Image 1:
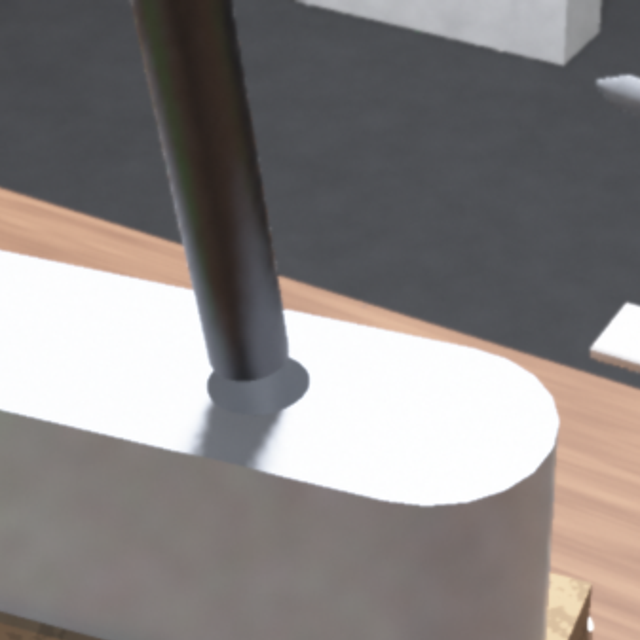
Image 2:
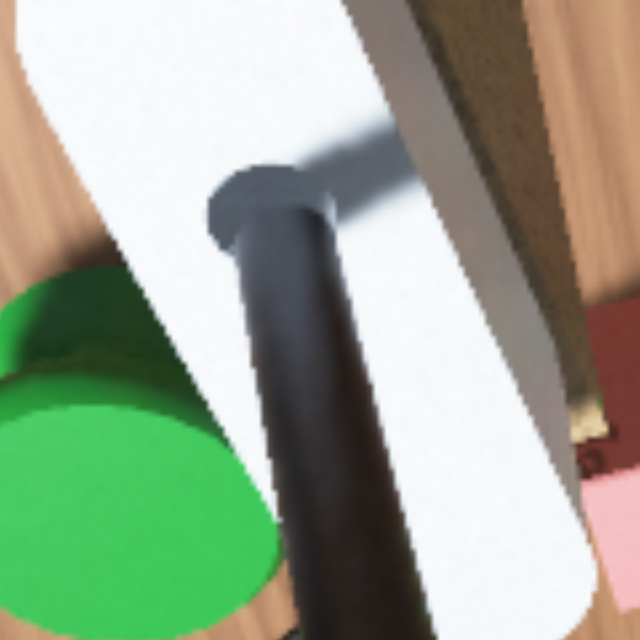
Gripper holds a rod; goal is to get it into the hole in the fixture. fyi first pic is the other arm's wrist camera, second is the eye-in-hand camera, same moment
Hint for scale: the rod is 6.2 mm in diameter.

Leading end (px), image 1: (248, 353)
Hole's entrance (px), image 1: (258, 382)
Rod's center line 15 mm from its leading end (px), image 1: (218, 191)
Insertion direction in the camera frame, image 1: [0.02, 0.75, 0.66]
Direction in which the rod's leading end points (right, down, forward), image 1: [0.07, 0.67, 0.74]
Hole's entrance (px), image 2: (271, 217)
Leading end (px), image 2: (284, 247)
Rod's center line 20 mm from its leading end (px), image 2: (330, 463)
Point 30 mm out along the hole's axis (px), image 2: (266, 569)
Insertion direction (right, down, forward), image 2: [-0.08, -0.42, 0.90]
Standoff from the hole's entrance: 3 mm
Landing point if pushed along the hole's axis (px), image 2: (285, 214)
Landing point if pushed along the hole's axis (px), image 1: (252, 389)
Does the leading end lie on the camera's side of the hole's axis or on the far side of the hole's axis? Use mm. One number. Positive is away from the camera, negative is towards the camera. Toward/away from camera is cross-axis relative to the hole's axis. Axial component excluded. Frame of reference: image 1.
-1
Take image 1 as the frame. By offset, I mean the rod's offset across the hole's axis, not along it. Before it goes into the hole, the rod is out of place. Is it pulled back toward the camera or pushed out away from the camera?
Pulled back
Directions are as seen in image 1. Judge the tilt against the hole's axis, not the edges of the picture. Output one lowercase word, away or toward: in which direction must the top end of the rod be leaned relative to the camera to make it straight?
away
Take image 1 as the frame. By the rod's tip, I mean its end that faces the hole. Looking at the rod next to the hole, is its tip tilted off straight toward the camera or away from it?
Its tip is tilted off away from the camera.
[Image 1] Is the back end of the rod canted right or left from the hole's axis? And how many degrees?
4° left
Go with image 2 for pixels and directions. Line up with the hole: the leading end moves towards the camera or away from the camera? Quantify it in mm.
0 mm
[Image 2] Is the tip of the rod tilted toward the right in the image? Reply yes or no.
no
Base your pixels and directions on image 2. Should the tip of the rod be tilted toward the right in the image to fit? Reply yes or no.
yes
